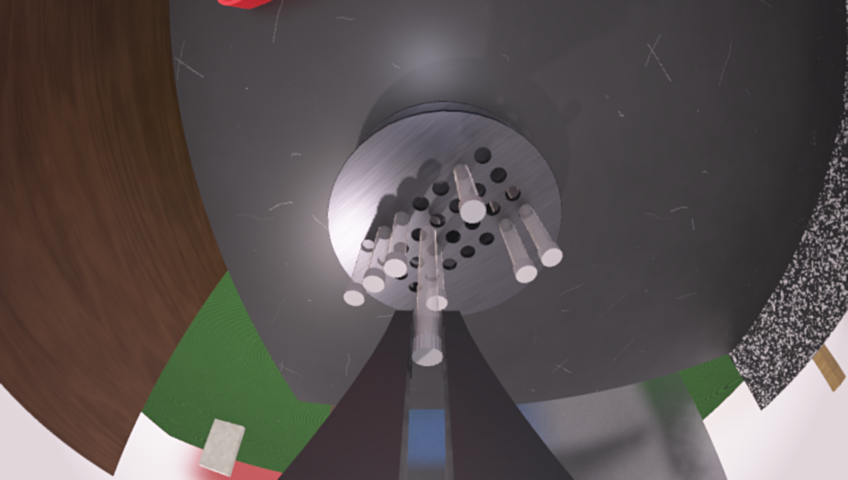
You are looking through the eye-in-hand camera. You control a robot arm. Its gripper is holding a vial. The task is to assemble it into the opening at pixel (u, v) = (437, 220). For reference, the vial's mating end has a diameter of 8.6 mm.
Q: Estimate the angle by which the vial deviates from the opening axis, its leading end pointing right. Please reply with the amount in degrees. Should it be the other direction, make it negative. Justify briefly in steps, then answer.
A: Leading end at (428, 231)
50 mm back along its center line: (427, 291)
If it were straight, that would be at (428, 292)
The difference has a component of 0.9 px left
At about 2.37 px/mm, that's 0.9 / 2.37 = 0.4 mm
Its rear end leans asin(0.4 / 50) = 0° that way
=> 0

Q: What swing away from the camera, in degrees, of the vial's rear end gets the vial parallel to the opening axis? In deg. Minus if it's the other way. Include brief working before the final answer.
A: If it were straight, the vial would be seen about 31° from end-on
It's seen about 30° from end-on
Its rear end leans 31 - 30 = 1° closer to the camera, so its leading end points farther from the camera
=> 1

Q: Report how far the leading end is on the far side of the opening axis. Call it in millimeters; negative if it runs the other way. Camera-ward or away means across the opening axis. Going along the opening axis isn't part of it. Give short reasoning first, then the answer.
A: Leading end at (428, 231), opening at (437, 220)
Gap along the axis ≈ 11.2 mm
Pushed straight in, it lands at (428, 222)
Its miss has a component of 0.8 px farther from the camera
Scale that way ≈ 1.49 px/mm
Offset = 0.8 / 1.49 = 0.5 mm
=> 0.5
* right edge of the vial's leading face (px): (435, 231)
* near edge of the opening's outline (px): (437, 213)
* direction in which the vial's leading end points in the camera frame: [0.00, -0.52, 0.85]
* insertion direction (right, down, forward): [-0.01, -0.54, 0.84]
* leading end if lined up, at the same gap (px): (438, 230)
